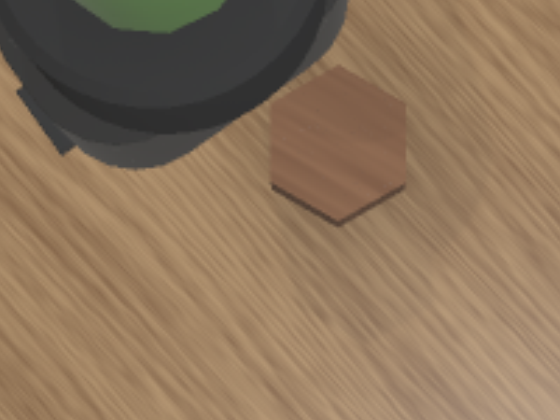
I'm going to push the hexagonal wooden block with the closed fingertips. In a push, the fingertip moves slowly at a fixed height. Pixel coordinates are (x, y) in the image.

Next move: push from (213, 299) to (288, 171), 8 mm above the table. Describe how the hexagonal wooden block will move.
It slides, and turns clockwise by about 20° (seen from above).
